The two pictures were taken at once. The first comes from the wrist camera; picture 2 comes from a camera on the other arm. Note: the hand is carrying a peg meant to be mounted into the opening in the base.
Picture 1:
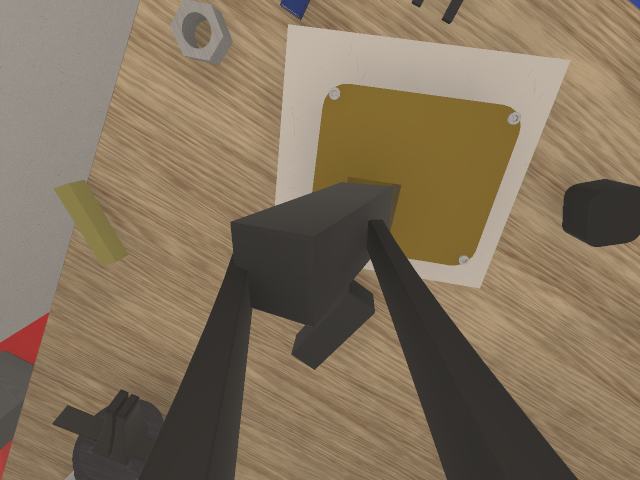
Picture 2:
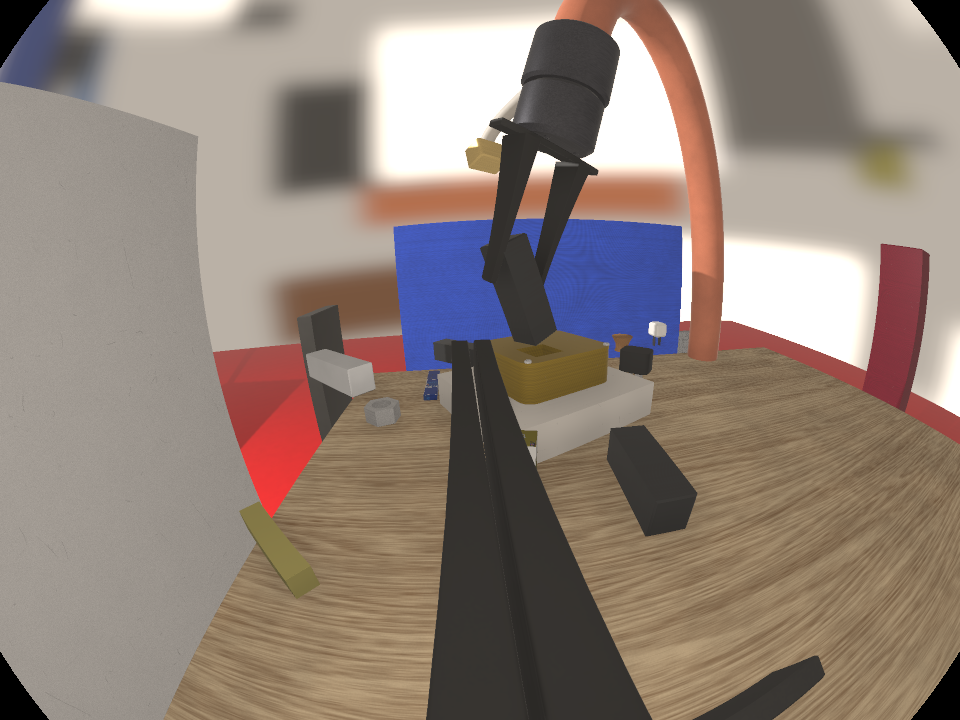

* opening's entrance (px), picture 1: [369, 206]
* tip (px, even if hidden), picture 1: [365, 209]
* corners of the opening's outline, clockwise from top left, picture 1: [348, 176], [401, 184], [389, 234], [339, 226]
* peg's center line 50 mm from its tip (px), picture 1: [327, 235]
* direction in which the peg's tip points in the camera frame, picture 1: [0.44, -0.30, 0.85]
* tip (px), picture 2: [535, 336]
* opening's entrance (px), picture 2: [539, 350]
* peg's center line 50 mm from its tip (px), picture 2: [518, 284]
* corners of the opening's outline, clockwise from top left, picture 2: [515, 349], [542, 344], [563, 351], [535, 357]
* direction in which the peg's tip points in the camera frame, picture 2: [0.35, 0.84, 0.42]
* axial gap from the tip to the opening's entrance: 13 mm
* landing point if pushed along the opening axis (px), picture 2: [535, 350]
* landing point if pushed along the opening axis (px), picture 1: [364, 203]
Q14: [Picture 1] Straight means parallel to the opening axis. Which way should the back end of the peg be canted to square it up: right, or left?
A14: It should be canted right.
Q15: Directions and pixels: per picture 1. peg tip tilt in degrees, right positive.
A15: 19
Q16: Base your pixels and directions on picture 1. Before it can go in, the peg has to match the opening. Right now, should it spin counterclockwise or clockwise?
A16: clockwise
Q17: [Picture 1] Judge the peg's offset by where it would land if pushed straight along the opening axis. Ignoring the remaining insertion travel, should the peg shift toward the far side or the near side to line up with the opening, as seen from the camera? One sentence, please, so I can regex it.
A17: It should shift toward the far side.
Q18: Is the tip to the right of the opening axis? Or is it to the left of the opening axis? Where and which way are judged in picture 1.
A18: left
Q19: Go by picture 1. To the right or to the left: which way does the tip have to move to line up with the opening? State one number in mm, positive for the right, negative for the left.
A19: 3
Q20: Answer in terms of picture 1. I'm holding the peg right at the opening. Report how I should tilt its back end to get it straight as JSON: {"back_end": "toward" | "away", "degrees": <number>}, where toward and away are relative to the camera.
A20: {"back_end": "away", "degrees": 6}
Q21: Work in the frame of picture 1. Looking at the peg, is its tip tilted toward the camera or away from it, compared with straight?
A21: away
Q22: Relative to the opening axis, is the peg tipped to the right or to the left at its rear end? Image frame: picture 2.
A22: left
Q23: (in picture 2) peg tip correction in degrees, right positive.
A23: -16
